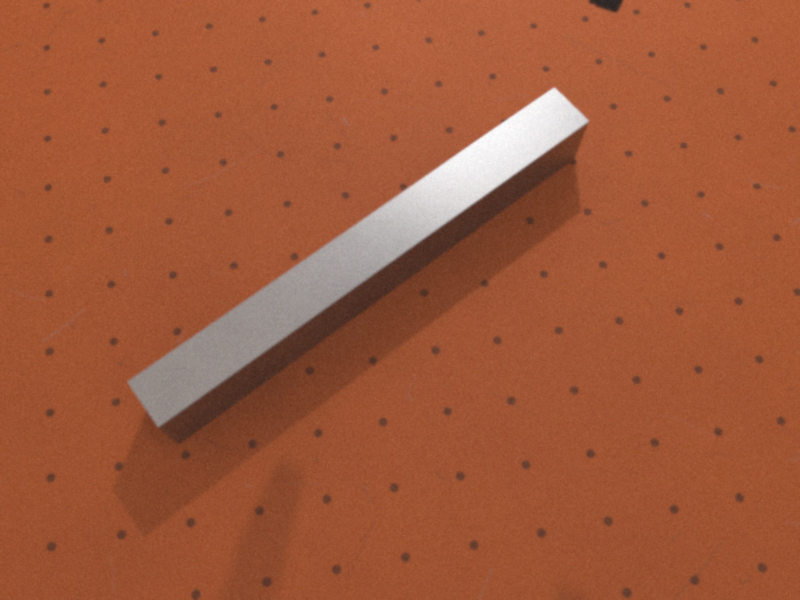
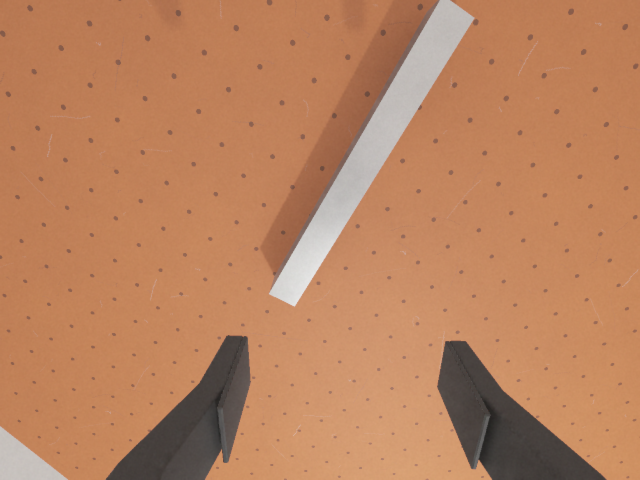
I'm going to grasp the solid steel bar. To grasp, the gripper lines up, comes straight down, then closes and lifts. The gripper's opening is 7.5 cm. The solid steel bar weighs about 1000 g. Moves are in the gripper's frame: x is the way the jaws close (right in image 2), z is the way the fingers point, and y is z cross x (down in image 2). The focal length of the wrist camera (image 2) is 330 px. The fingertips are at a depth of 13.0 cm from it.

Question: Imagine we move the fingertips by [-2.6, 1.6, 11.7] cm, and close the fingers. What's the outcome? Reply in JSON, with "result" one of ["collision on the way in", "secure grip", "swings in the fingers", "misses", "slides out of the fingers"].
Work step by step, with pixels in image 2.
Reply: Open fingertips: [249, 267] and [350, 270]
Their height above the table: 1.9 cm
Way in: clear.
The fingers overlap it by 1.0 cm from their tips.
Width at the pads: 3.5 cm
Once gripped, the pads press on it about 25° from head-on.
Weight: about 1000 g
Center of mass: [354, 172], 8.1 cm horizontally from the middle of where it's gripped
That's more twist than the pads can resist.
Answer: {"result": "swings in the fingers"}

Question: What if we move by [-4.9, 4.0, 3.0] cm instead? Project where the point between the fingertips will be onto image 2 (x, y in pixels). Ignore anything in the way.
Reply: [243, 381]

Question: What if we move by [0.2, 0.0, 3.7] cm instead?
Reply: [345, 310]

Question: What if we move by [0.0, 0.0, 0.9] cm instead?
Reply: [343, 347]

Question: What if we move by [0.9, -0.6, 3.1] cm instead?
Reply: [361, 306]
